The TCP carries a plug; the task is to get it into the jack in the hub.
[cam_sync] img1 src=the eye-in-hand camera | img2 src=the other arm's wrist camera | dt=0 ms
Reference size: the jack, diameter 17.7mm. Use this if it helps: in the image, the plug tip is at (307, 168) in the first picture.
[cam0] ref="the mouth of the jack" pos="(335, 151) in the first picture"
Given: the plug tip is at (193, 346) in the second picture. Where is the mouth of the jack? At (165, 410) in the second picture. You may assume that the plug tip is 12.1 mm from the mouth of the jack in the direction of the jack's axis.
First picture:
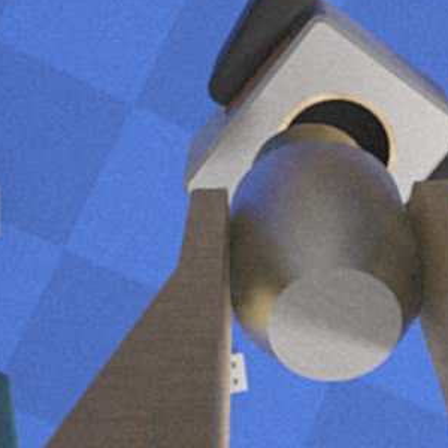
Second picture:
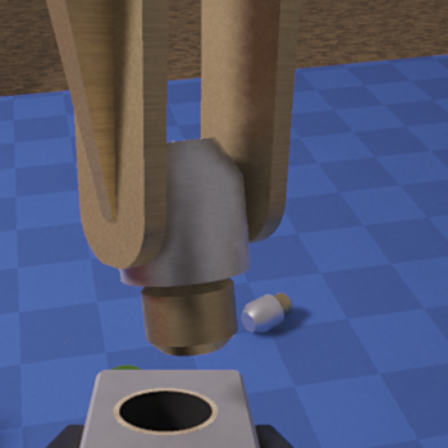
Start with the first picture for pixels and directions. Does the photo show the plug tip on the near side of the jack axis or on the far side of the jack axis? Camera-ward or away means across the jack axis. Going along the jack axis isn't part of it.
Near side
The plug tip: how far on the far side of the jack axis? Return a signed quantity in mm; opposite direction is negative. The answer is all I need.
-3
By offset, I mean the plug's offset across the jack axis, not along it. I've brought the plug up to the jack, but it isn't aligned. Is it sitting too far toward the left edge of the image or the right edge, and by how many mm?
The left edge, 5 mm
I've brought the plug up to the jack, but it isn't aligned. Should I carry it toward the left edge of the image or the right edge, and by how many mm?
The right edge, 5 mm
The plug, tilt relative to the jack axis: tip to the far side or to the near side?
Near side
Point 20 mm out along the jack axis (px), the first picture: (347, 199)
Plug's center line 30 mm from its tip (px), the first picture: (328, 288)
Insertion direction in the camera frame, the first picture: [-0.02, -0.20, 0.98]
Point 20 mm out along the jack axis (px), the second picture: (165, 309)
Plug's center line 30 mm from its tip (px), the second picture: (176, 183)
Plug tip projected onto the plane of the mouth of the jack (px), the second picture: (193, 406)
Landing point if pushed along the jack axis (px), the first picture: (302, 141)
